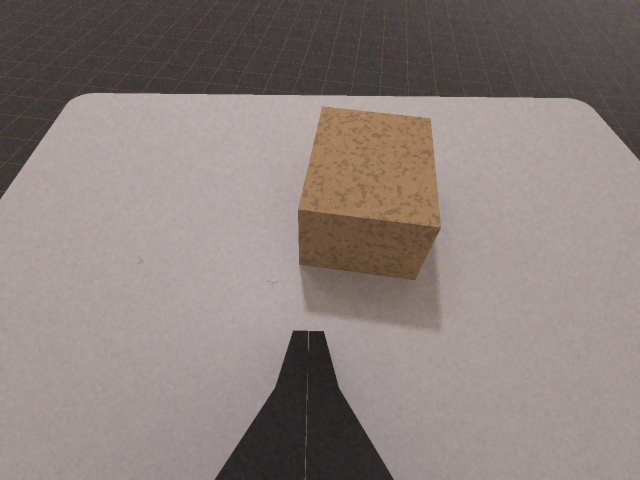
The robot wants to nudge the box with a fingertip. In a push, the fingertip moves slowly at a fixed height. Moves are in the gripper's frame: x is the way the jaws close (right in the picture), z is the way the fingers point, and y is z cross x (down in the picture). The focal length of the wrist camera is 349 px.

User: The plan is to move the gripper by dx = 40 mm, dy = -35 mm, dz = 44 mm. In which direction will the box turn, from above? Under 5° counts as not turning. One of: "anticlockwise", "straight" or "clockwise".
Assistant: anticlockwise

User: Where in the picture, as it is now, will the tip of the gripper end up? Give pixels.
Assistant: (392, 228)

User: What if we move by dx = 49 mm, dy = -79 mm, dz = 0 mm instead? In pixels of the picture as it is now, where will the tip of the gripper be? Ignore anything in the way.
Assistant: (458, 128)

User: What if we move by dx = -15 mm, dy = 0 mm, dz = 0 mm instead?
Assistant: (268, 338)
